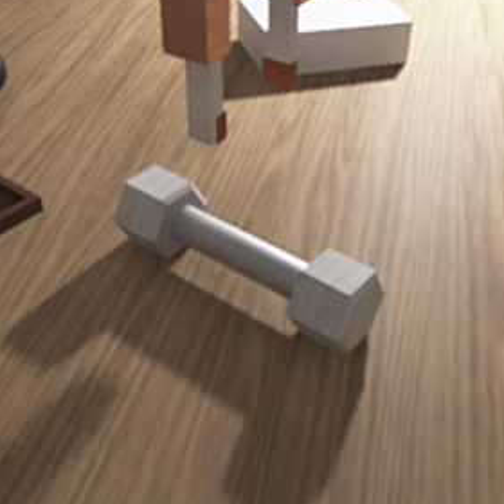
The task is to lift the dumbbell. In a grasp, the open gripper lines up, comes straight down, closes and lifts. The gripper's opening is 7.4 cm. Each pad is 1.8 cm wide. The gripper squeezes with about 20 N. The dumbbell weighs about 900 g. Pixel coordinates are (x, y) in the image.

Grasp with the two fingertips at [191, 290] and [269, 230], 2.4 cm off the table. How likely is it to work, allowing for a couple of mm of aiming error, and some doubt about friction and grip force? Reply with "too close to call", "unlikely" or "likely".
too close to call
